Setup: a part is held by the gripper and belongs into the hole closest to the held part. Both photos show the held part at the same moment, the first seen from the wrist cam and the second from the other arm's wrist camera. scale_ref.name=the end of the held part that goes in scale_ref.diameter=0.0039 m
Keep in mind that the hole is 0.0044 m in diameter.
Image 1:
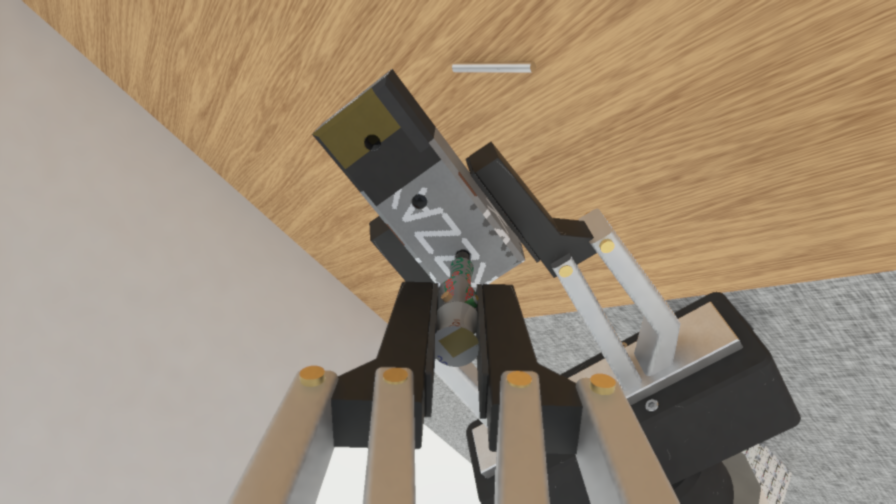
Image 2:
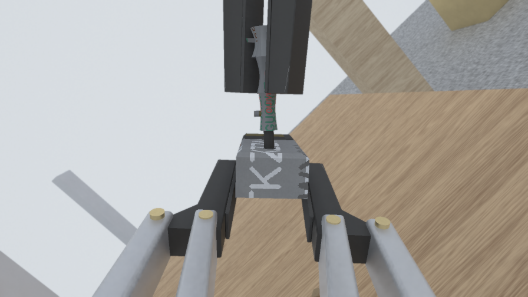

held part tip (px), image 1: [462, 257]
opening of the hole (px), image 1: [462, 256]
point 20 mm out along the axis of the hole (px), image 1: [463, 289]
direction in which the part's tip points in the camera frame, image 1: [0.06, -0.44, 0.90]
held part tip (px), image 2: [269, 147]
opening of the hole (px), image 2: [269, 148]
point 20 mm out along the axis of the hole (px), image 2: [271, 95]
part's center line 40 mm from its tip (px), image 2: [265, 38]
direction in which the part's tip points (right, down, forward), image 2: [0.03, 0.99, 0.16]
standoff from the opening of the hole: 0 mm
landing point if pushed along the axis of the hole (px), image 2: [269, 148]
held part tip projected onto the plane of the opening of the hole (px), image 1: [462, 257]

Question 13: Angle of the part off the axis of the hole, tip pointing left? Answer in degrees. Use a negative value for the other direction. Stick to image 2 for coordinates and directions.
-3

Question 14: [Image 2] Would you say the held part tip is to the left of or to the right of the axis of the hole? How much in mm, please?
0 mm

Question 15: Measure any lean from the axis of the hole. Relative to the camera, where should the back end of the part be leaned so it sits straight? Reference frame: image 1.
Toward the camera

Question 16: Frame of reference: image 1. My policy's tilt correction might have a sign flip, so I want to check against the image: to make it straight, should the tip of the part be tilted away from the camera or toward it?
The tip should be tilted away from the camera.
